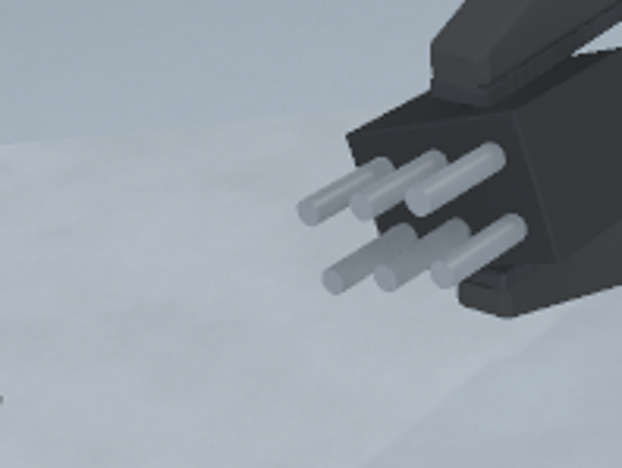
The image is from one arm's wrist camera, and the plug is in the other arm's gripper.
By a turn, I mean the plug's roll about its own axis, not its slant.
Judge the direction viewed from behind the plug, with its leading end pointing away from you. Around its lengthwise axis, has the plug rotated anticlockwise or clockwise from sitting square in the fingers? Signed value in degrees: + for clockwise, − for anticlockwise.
+17

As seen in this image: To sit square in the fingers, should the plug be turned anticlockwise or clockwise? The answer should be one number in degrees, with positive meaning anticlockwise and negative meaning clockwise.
-17

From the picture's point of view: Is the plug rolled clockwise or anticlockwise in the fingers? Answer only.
Anticlockwise
